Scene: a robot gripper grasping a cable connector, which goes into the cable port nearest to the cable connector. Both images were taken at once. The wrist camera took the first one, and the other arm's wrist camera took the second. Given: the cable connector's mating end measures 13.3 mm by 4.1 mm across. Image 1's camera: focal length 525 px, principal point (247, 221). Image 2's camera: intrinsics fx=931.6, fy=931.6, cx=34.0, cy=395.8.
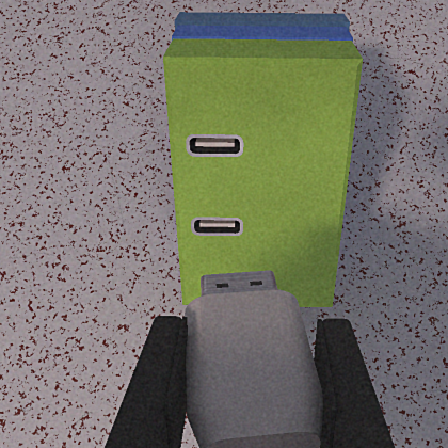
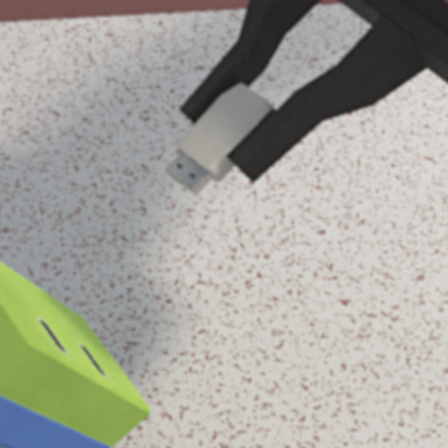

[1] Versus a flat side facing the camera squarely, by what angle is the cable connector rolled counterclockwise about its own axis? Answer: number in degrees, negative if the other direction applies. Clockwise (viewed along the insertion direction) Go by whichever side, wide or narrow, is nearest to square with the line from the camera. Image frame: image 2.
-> -36

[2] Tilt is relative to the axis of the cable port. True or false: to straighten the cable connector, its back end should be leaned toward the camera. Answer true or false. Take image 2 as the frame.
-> true

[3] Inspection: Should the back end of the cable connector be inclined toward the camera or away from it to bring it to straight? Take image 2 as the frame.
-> The back end should be inclined 7° toward the camera.

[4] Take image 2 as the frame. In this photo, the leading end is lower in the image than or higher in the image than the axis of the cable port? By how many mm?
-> 7.2 mm higher

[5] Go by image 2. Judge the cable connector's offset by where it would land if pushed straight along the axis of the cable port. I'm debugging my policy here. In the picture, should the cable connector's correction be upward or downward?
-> Downward

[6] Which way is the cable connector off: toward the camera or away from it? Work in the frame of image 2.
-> Away from the camera, 4.2 mm.

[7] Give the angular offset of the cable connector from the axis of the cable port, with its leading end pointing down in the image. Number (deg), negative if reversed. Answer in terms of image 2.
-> 5

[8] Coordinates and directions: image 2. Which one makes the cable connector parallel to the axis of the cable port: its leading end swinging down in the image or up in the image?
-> up

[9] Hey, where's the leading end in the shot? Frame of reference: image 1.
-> (237, 280)

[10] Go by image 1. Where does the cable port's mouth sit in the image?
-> (214, 145)

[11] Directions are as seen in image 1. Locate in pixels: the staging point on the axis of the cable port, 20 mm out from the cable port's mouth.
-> (209, 179)

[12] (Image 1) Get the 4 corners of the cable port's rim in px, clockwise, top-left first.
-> (189, 137), (239, 138), (239, 153), (190, 153)

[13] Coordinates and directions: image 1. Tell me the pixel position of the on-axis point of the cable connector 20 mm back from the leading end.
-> (250, 369)

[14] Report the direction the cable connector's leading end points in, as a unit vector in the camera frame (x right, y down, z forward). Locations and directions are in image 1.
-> [-0.11, -0.57, 0.81]

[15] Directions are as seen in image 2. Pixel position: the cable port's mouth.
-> (52, 335)

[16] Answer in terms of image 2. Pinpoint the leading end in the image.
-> (180, 182)

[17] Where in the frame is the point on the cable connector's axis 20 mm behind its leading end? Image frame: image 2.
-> (226, 131)

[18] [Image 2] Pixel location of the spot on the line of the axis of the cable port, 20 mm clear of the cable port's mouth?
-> (99, 292)

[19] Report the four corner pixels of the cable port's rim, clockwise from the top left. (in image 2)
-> (38, 318), (45, 323), (67, 353), (59, 348)

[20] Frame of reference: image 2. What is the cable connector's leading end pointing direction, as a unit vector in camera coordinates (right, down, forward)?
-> [-0.67, 0.73, 0.14]

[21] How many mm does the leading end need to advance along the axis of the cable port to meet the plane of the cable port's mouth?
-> 59.8 mm

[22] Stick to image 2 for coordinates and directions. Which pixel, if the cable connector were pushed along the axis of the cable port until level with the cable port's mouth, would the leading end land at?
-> (38, 317)

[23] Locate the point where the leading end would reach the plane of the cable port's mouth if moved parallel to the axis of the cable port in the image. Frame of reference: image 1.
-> (244, 143)
